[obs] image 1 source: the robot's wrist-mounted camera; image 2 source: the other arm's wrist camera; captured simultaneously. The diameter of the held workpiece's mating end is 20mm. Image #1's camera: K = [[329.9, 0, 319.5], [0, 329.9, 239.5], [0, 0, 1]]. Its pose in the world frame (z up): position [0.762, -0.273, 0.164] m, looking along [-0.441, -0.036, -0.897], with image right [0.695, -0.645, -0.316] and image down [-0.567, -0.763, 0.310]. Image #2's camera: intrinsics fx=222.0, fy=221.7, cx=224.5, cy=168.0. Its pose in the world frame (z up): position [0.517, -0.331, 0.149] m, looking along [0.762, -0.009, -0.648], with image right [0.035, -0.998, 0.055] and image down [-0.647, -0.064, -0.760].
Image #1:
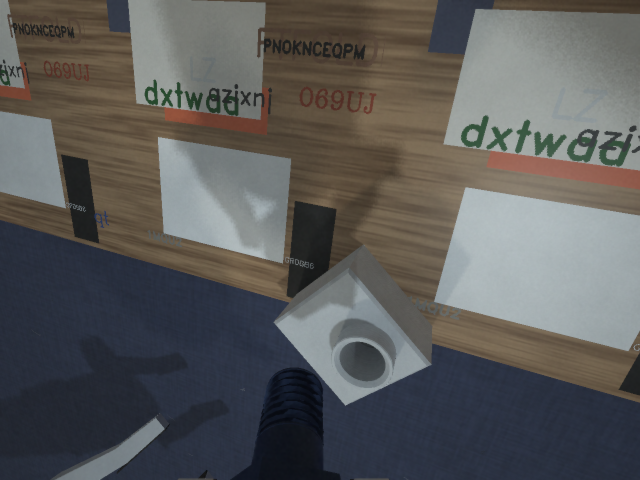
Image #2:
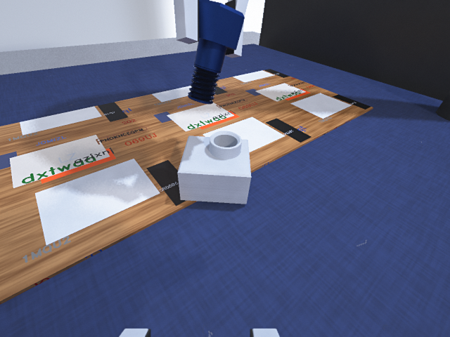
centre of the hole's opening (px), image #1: (361,364)
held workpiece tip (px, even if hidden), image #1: (294,388)
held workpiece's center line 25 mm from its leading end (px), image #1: (288,456)
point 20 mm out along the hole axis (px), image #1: (350,398)
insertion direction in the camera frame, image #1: [0.32, -0.31, 0.90]
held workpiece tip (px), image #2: (200,100)
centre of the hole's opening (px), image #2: (225,139)
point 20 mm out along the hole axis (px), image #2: (227,117)
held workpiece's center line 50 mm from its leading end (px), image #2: (217,23)
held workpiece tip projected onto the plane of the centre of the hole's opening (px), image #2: (201,139)
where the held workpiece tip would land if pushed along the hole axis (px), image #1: (325,332)

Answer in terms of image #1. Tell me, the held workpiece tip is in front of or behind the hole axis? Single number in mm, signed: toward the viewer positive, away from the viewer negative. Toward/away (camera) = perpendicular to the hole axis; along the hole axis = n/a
+7

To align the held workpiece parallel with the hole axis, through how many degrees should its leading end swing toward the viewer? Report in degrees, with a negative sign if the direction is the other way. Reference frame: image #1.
+5.8

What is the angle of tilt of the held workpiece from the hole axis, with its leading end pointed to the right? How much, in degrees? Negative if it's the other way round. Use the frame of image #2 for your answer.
-13.1

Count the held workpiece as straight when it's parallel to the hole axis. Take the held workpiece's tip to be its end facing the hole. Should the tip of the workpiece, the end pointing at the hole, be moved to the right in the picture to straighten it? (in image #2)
Yes

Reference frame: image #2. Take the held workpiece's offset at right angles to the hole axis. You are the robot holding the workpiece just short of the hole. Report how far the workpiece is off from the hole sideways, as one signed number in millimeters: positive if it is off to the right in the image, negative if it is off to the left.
-21 mm

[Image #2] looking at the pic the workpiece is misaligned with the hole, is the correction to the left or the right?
to the right
